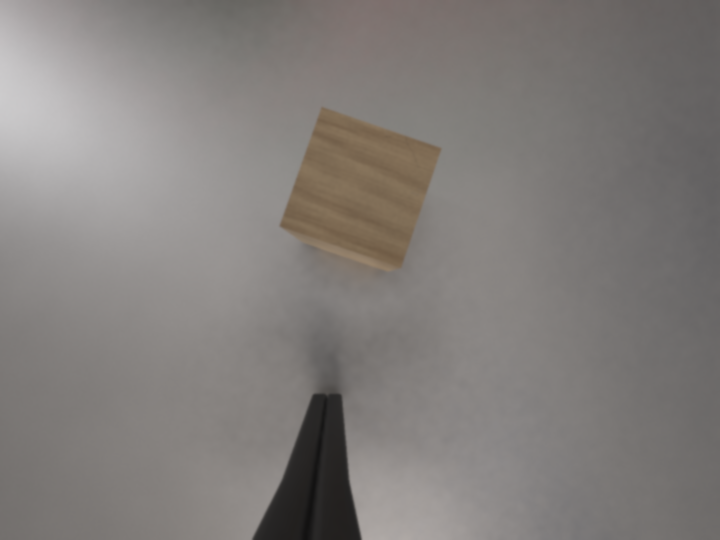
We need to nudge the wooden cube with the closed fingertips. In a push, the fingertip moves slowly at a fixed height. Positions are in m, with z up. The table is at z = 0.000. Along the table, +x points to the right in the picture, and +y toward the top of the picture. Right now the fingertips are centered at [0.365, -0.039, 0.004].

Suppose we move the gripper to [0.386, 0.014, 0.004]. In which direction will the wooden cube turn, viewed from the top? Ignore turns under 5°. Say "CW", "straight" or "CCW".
CCW

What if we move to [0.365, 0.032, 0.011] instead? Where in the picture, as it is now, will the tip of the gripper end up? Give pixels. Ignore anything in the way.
[326, 194]

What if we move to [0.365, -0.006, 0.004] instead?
[327, 307]

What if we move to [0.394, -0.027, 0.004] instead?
[411, 367]

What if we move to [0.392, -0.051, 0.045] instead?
[434, 533]
